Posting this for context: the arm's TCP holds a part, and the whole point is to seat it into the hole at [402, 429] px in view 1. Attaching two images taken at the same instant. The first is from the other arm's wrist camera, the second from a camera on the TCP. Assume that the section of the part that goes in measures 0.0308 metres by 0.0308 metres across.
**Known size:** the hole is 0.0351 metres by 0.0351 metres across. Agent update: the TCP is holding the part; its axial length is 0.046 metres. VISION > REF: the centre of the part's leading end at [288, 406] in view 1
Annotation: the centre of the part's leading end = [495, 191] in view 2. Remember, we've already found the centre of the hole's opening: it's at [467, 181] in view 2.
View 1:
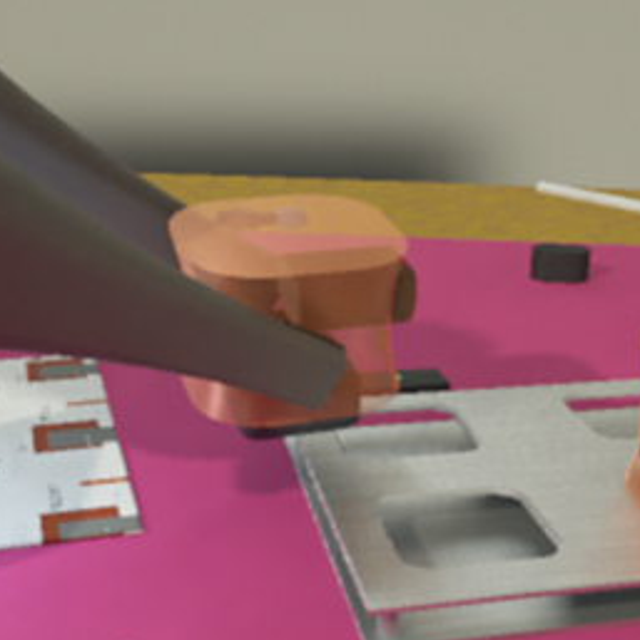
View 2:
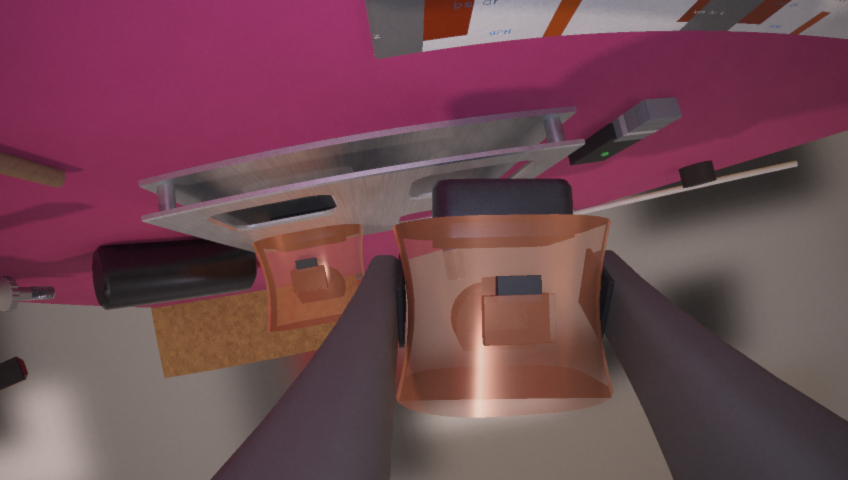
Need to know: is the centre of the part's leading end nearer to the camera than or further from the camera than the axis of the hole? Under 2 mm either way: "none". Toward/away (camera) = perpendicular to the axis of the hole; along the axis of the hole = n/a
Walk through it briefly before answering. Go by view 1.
View 1: tip at [288, 406], hole at [402, 429]
View 2: tip at [495, 191], hole at [467, 181]
Let g be the gap along the axis, d the offset away from view 1's camera, and s the offset to the right in view 1
s ≈ -29.9 mm
In view 1 it looks 5.4 mm out along the axis: 0.93 g + 0.37 d + 0.02 s = 5.4
In view 2 it looks 6.2 mm across the axis (right is positive): 0.91 d - 0.41 s = 6.2
Solving: g = 9.1 mm, d = -6.7 mm
Answer: Nearer
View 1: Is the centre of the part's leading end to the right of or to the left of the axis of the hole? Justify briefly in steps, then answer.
Tip at [288, 406], hole at [402, 429]
Gap along the axis ≈ 9.1 mm
Pushed straight in, it lands at [289, 439]
Its miss has a component of 113.1 px to the left
Scale that way ≈ 3.79 px/mm
Offset = 113.1 / 3.79 = 29.8 mm
Answer: Left
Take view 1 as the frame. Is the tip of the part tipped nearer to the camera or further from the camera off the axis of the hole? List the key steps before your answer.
If it were straight, the part would be seen about 70° from end-on
It's seen about 60° from end-on
Its tail end leans 70 - 60 = 10° nearer to the camera, so its tip points further from the camera
Answer: Further
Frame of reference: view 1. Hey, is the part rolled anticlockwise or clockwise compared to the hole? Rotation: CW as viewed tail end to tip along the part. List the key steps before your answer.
Across its tip, its midline runs from [232, 413] to [342, 399]
Matched to the hole, that would run from [231, 410] to [344, 402]
So it's rolled about 7° anticlockwise
Answer: Anticlockwise
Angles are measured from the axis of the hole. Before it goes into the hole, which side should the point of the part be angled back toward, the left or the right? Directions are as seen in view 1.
It should be angled back toward the right.
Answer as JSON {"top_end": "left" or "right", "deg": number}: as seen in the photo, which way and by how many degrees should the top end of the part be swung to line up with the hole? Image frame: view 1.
{"top_end": "left", "deg": 2}
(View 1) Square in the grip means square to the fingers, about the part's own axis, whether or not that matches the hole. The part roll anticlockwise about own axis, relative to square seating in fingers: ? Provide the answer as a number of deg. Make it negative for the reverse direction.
1
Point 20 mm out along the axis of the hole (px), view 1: [404, 357]
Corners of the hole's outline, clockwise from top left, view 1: [326, 411], [447, 403], [484, 449], [351, 459]
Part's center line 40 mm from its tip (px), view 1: [288, 258]
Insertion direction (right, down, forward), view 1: [-0.02, 0.89, 0.45]
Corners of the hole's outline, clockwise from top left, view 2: [416, 178], [539, 159], [505, 184], [407, 201]
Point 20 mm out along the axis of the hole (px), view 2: [480, 245]
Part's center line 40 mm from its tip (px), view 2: [499, 359]
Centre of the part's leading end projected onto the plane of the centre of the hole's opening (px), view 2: [488, 155]
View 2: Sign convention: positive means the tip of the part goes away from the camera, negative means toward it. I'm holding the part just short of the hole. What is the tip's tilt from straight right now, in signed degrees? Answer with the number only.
3
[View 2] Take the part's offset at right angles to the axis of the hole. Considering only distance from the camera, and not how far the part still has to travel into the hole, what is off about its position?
It is too close to the camera
